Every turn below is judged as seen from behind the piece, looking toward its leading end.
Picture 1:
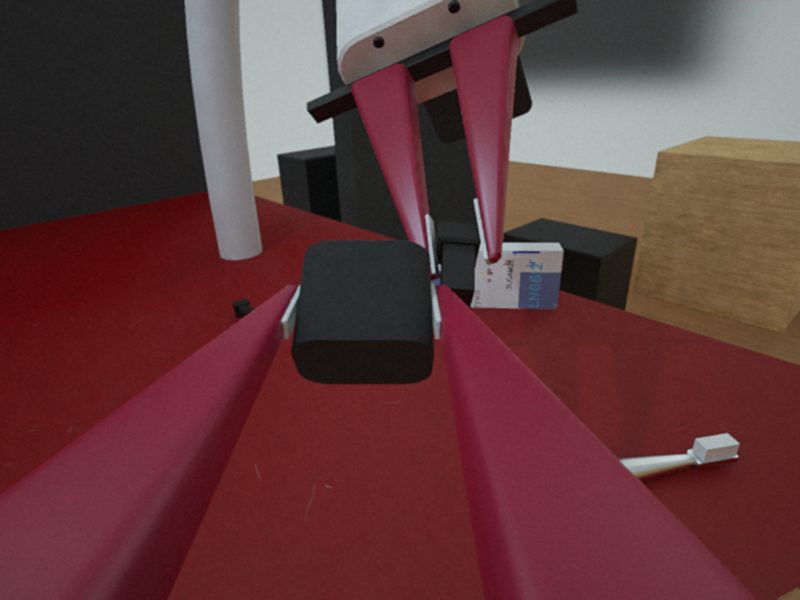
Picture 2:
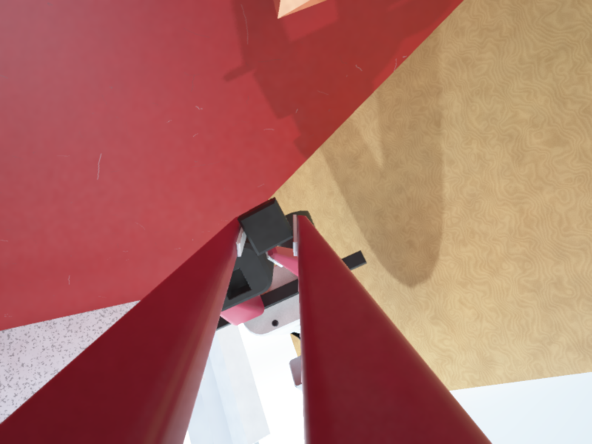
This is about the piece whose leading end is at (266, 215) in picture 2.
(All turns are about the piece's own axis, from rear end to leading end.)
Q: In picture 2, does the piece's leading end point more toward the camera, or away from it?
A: Away
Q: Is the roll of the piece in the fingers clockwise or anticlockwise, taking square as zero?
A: Anticlockwise
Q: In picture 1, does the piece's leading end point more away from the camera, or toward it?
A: Toward
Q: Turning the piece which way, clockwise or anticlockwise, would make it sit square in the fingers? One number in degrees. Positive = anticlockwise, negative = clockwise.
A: -27
